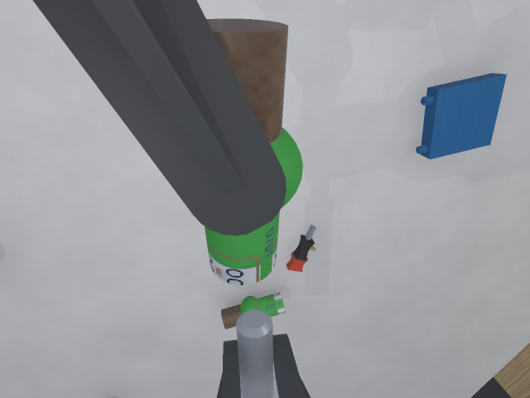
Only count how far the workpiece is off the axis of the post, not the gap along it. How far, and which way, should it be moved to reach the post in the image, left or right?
2.3 mm right

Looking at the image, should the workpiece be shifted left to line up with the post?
No

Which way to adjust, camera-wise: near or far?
Near.

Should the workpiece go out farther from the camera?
No

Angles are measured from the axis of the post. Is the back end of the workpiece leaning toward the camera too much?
Yes

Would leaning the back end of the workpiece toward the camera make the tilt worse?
Yes

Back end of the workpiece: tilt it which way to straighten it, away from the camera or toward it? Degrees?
Away from the camera, 16°
